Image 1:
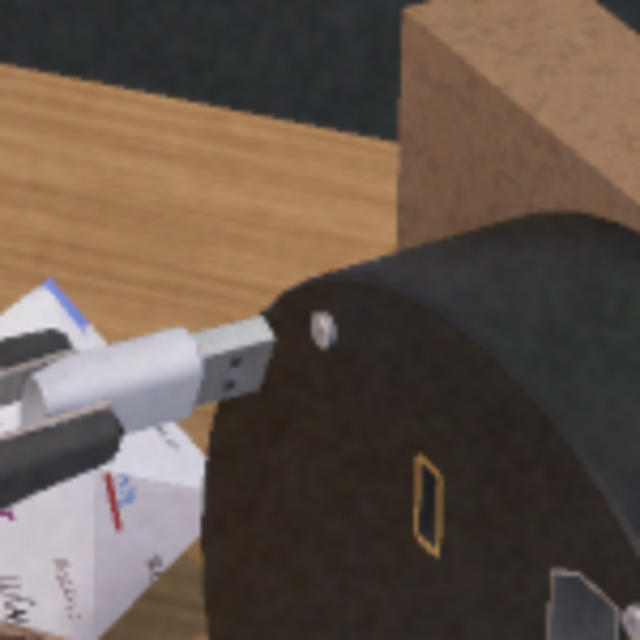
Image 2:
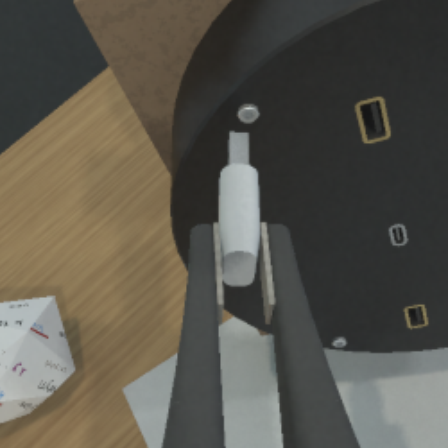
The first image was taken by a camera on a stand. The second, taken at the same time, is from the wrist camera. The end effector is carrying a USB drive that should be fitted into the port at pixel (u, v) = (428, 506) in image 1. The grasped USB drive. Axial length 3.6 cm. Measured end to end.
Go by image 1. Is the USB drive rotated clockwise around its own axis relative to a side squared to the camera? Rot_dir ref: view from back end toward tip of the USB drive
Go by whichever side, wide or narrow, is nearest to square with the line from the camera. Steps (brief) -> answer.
Across its tip, its midline runs from (255, 340) to (268, 364)
Square to the camera, that would run from (257, 337) to (265, 368)
So it's rolled about 33° counterclockwise
So: No

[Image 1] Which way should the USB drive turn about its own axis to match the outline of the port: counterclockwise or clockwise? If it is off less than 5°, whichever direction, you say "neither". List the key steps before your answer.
Across its tip, its midline runs from (255, 340) to (268, 364)
Matched to the port, that would run from (254, 345) to (269, 360)
So it's rolled about 21° clockwise
So: Counterclockwise

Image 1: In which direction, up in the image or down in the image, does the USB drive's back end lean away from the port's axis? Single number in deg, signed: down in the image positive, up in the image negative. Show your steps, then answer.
Tip at (261, 352)
30 mm back along its center line: (69, 402)
If it were straight, that would be at (72, 410)
The difference has a component of 8.4 px up in the image
At about 7.23 px/mm, that's 8.4 / 7.23 = 1.2 mm
Its back end leans asin(1.2 / 30) = 2° that way, so its tip points down in the image
So: -2

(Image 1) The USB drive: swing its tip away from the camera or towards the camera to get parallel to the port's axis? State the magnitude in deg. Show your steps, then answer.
If it were straight, the USB drive would be seen about 65° from end-on
It's seen about 66° from end-on
Its back end leans 66 - 65 = 1° away from the camera, so its tip points towards the camera
So: Away, 1°

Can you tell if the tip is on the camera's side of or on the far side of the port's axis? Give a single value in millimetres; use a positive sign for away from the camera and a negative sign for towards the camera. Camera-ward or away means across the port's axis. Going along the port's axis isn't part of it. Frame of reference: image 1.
19.5

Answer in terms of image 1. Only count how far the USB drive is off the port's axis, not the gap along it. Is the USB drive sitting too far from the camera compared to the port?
Yes
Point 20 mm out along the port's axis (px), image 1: (303, 547)
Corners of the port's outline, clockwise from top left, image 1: (420, 460), (438, 478), (436, 550), (418, 533)
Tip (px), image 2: (237, 150)
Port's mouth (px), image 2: (373, 120)
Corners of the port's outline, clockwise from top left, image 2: (359, 105), (379, 99), (386, 135), (367, 140)
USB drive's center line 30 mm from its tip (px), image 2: (238, 247)
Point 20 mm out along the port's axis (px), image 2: (389, 179)
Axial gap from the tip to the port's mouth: 8.2 mm
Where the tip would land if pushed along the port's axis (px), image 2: (236, 127)
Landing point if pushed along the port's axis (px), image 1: (312, 337)
